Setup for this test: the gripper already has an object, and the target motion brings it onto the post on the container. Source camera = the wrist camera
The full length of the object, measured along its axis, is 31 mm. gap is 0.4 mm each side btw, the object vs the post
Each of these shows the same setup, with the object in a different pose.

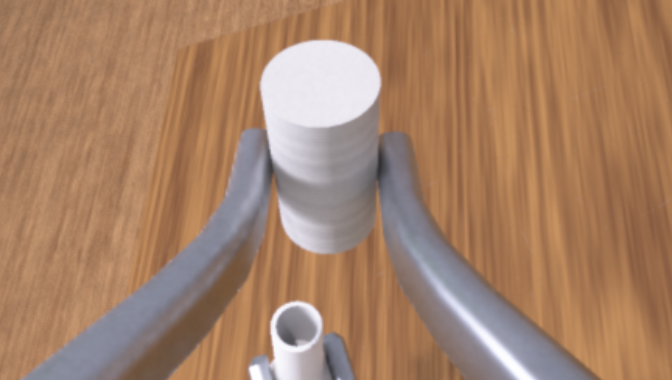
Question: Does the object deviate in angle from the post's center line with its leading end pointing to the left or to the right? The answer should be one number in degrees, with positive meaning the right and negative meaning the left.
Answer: 2
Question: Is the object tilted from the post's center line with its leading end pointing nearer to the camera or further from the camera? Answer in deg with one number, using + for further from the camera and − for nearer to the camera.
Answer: 0
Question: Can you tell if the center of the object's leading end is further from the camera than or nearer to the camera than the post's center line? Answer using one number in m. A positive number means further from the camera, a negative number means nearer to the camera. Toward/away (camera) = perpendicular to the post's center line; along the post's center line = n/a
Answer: -0.0007
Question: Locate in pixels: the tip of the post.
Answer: [296, 325]

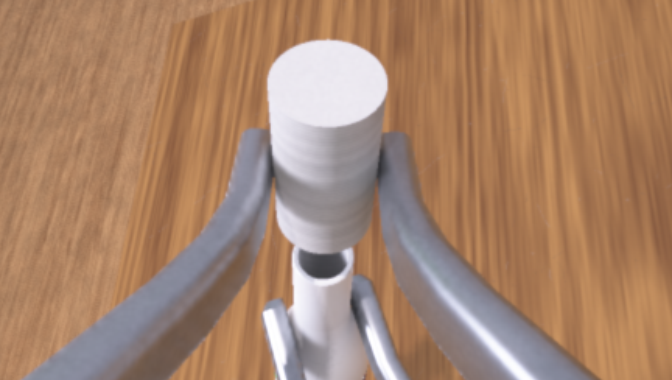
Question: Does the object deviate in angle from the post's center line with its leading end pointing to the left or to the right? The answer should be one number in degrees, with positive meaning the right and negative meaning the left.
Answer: 0
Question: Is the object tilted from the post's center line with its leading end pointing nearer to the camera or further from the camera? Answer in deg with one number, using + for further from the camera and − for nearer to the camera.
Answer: 0
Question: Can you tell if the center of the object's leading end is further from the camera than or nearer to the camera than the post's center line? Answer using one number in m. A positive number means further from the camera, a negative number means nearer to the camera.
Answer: 0.0000
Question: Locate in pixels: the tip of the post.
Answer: [323, 256]

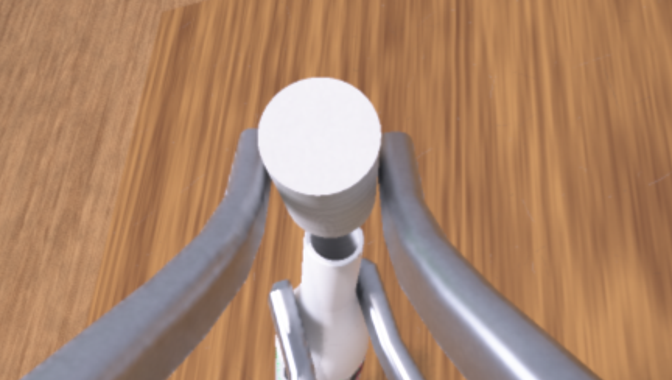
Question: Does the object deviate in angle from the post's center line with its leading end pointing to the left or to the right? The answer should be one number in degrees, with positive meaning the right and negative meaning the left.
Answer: 4
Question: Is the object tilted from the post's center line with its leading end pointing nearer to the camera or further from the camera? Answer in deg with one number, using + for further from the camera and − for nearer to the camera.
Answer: 21
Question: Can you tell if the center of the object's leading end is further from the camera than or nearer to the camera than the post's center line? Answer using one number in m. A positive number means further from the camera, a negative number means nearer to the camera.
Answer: 0.0003
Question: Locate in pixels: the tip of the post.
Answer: [334, 238]

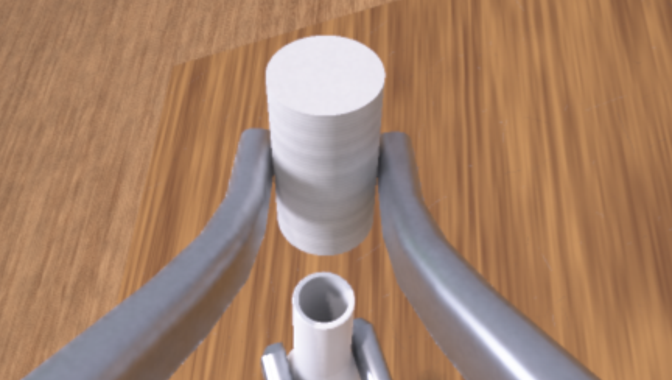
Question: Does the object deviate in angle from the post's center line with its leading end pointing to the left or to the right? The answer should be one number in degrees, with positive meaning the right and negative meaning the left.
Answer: 1
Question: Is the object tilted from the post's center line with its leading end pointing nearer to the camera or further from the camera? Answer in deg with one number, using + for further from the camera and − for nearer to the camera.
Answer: 0
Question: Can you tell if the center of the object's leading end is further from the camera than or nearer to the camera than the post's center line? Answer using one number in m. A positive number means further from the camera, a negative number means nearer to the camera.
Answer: 0.0043
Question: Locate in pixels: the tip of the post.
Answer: [323, 298]
